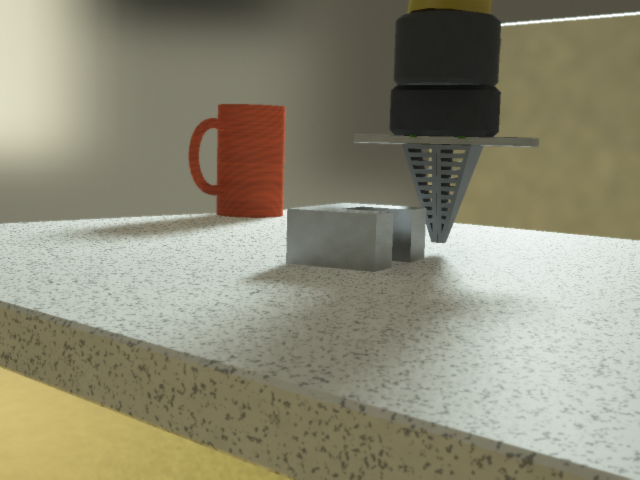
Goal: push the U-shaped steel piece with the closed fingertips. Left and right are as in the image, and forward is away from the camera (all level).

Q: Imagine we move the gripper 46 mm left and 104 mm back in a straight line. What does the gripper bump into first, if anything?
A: The U-shaped steel piece
